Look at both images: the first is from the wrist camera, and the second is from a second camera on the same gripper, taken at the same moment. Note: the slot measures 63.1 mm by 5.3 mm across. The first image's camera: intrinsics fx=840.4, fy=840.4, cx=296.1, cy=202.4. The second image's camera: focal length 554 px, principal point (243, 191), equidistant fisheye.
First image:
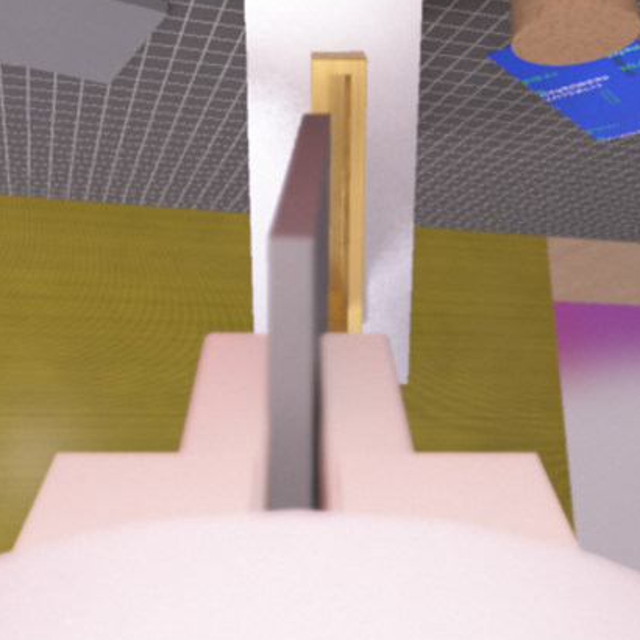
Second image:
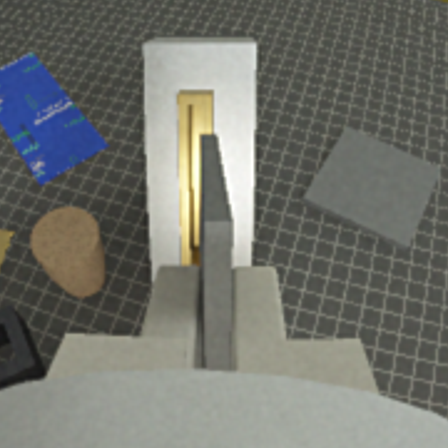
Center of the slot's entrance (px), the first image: (338, 210)
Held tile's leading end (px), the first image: (315, 280)
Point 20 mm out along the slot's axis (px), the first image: (342, 241)
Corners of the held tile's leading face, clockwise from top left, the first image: (302, 112), (331, 113), (327, 427), (302, 426)
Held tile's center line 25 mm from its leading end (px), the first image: (308, 344)
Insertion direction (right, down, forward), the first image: [0.00, -0.31, 0.95]
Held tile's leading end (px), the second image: (208, 240)
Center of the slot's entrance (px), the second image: (195, 192)
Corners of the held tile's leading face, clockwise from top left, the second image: (199, 133), (217, 133), (216, 332), (200, 332)
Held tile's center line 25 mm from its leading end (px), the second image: (211, 282)
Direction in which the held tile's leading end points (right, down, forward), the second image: [-0.09, -0.33, 0.94]
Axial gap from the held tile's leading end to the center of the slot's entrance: 40.5 mm
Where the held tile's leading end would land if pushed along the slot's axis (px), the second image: (213, 193)
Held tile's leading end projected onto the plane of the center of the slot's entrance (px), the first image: (311, 209)
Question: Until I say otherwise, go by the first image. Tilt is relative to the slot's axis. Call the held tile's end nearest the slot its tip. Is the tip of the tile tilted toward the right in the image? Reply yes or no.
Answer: yes
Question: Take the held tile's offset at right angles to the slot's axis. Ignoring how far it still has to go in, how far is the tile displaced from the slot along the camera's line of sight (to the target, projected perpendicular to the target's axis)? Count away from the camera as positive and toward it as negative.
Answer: -0.9 mm
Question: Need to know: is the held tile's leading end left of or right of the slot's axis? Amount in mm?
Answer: Left, 6.0 mm
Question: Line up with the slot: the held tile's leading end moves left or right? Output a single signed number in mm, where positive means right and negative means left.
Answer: 6.0
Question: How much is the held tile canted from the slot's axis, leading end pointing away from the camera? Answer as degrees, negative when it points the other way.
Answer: 0.4
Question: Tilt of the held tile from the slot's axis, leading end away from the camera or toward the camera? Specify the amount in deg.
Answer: Away, 0.4°
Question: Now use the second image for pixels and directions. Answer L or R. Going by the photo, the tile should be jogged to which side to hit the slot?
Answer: L
